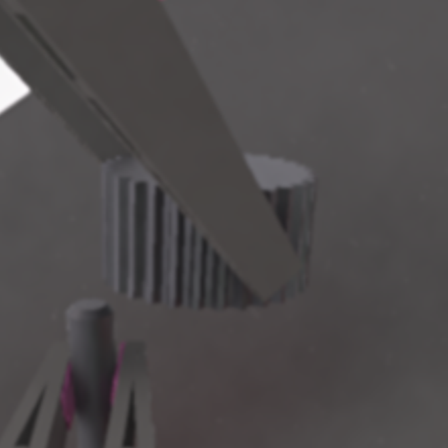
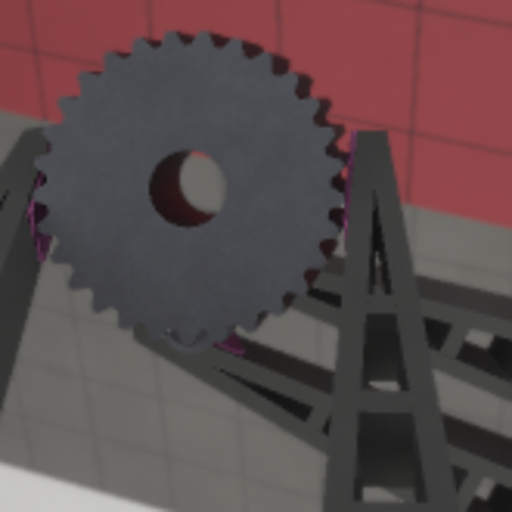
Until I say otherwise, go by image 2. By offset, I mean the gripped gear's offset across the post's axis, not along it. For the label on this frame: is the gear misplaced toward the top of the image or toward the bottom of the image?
Top

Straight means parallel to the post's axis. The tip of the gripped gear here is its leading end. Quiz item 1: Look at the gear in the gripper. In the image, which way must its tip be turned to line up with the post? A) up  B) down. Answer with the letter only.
A

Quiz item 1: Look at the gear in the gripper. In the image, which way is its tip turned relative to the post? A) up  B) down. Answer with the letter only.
B

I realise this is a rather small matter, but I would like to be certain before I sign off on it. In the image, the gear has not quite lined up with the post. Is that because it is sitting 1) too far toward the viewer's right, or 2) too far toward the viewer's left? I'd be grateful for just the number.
1

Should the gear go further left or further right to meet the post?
left
